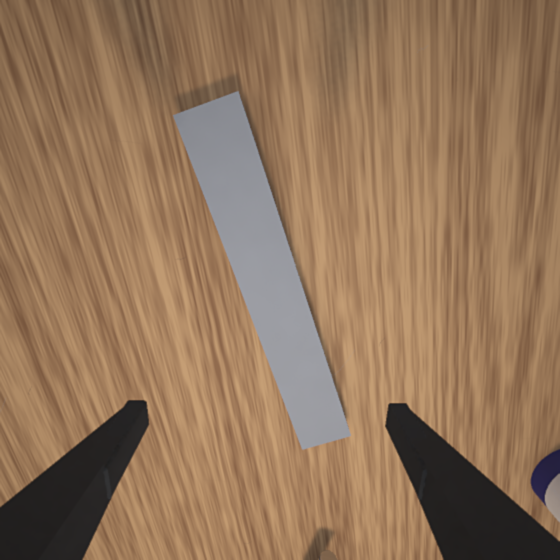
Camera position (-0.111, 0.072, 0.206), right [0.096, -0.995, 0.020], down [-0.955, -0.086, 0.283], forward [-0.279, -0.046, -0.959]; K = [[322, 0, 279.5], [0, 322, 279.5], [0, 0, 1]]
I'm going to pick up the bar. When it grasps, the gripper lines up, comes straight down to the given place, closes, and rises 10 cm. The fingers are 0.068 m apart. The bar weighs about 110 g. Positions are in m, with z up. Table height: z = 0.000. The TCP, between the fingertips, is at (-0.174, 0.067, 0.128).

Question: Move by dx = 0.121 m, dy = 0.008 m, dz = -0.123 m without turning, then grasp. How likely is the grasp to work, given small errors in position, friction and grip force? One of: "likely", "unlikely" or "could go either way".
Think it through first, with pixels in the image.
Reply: Open fingertips: (213, 72) and (337, 77)
Their height above the table: 0.005 m
Way in: clear.
Between the pads: nothing. They close 0.008 m to the side of it.
Answer: unlikely
